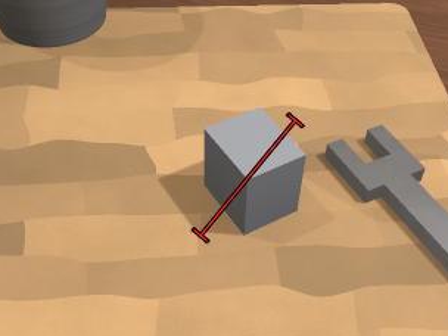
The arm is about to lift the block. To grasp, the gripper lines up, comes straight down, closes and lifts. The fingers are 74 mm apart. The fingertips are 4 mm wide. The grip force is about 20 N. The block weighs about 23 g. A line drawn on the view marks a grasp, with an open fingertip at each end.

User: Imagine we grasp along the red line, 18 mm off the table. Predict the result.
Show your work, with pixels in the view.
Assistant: Open fingertips: (200, 235) and (295, 120)
Way in: clear.
The fingers overlap it by 14 mm from their tips.
Width at the pads: 32 mm
Once gripped, the pads press on it about 15° from head-on.
Weight: about 23 g
Center of mass: (252, 170), 2 mm horizontally from the middle of where it's gripped
The pads can hold that.
Answer: It's held firmly, and lifts cleanly.
